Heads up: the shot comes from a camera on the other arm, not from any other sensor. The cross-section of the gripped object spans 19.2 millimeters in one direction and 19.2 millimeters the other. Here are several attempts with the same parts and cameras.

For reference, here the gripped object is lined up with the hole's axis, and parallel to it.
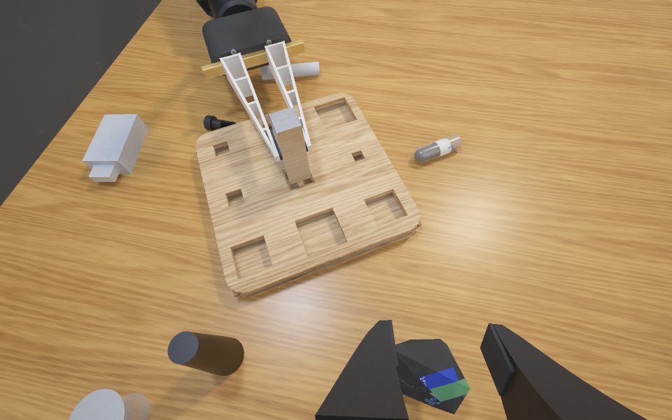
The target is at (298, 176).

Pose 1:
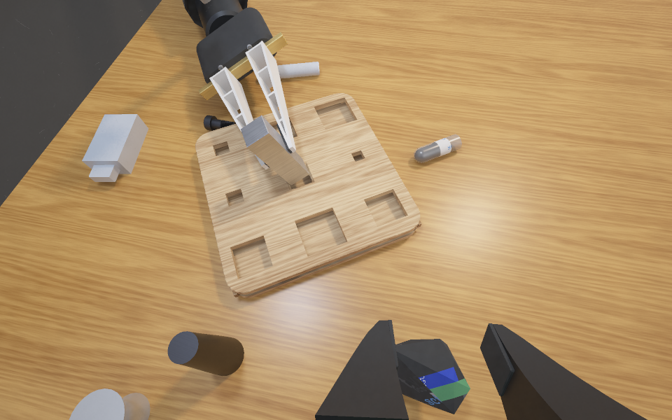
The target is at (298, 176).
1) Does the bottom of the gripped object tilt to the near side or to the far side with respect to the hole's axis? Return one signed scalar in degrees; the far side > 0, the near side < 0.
1

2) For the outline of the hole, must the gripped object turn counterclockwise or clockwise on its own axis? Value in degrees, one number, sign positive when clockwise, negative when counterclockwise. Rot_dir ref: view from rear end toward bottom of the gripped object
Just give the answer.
1

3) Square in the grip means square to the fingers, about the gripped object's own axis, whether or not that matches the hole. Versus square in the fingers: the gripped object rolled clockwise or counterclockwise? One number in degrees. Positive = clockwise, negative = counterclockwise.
0

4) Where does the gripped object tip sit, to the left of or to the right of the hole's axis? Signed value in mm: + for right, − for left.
-0.2
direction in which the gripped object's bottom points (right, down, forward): [0.36, 0.35, 0.87]
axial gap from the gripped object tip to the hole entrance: 3.9 mm

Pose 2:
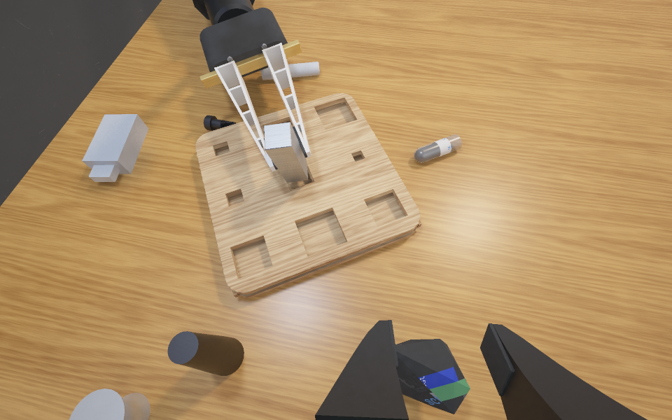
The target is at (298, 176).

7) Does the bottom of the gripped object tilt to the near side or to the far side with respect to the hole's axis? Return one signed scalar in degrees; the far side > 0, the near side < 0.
11

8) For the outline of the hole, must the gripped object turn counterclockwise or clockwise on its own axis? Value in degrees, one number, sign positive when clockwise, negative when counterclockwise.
-16

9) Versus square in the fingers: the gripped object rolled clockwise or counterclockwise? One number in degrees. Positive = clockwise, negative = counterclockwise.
17

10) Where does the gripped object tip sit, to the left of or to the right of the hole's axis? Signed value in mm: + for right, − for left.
-0.2
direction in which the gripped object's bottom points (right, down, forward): [0.09, 0.27, 0.96]
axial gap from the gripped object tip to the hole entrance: 4.0 mm

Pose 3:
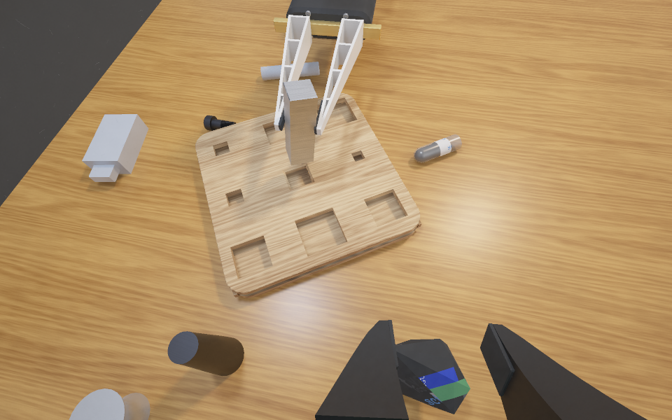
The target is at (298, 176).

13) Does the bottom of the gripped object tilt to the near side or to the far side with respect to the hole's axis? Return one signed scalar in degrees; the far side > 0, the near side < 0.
-1

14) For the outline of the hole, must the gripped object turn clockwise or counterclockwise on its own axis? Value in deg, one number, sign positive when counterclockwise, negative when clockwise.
3

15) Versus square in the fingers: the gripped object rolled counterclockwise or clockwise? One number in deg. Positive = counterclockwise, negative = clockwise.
28

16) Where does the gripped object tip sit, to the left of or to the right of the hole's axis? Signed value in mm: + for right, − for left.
5.0
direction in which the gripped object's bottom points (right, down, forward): [-0.10, 0.52, 0.85]
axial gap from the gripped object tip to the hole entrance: 24.6 mm

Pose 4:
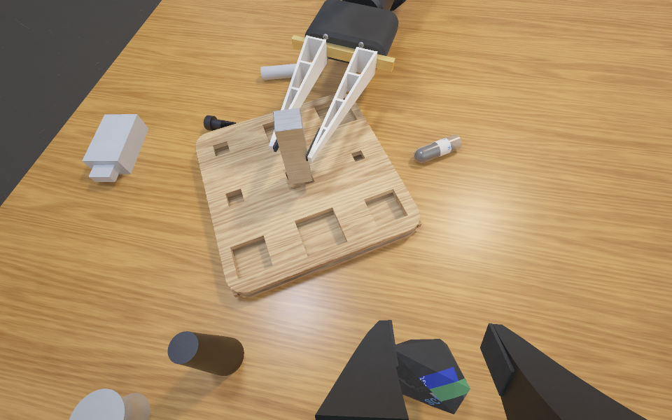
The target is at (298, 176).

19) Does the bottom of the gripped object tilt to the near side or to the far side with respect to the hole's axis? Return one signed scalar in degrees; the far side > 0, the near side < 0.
0

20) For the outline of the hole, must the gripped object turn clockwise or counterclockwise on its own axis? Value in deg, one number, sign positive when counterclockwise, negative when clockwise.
13

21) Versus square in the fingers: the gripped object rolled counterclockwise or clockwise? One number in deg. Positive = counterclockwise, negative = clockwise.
28

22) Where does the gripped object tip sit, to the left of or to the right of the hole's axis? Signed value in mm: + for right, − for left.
1.9
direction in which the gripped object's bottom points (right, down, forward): [0.03, 0.47, 0.88]
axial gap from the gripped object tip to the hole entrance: 9.8 mm

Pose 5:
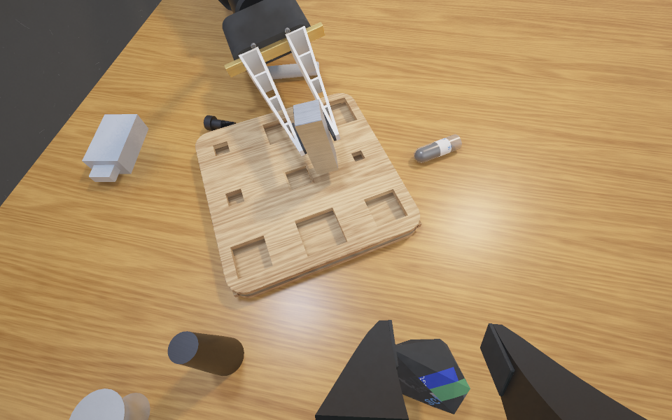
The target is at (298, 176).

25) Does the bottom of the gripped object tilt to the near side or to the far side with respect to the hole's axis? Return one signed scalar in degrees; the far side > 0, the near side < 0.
2

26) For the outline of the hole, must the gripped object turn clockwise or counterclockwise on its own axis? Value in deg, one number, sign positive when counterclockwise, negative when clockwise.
14

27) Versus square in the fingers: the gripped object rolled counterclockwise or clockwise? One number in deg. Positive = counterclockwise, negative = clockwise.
-14

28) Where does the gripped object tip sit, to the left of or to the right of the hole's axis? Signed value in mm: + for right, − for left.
26.8
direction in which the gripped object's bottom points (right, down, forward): [0.18, 0.40, 0.90]
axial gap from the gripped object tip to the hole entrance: 11.7 mm

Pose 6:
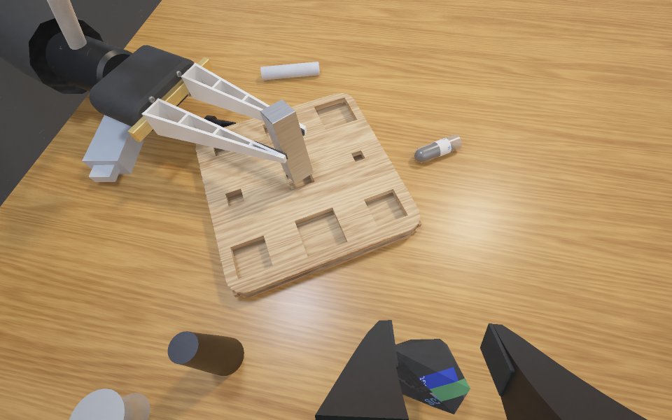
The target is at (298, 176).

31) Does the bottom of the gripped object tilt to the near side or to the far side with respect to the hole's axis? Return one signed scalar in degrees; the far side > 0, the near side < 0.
-8

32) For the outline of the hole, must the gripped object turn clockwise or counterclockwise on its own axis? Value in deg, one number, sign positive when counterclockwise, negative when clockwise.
-14

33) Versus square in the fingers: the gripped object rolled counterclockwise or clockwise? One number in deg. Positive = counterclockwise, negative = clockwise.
-27

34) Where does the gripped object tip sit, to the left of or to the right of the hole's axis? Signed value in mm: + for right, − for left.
1.1
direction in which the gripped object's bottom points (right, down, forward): [0.13, 0.56, 0.82]
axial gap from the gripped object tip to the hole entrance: 9.1 mm

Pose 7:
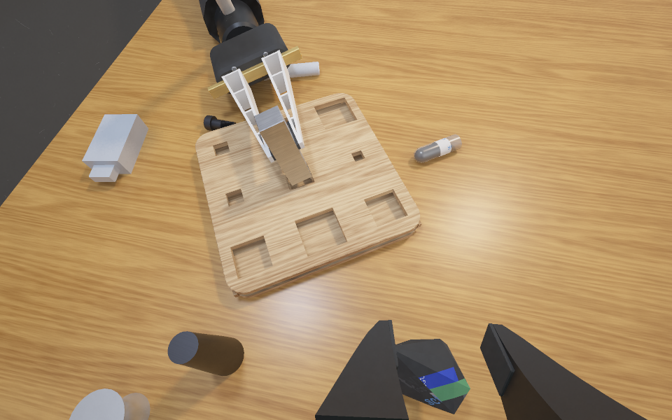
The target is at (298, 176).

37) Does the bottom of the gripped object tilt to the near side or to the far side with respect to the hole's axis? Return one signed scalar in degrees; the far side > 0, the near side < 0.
-6

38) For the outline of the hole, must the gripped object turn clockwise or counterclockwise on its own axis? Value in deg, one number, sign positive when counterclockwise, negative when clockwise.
0

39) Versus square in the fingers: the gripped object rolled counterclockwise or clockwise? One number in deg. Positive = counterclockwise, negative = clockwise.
0

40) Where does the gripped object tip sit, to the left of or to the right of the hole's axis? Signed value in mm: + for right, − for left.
1.2
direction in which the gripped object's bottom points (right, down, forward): [0.24, 0.51, 0.83]
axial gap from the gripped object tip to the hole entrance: 5.7 mm
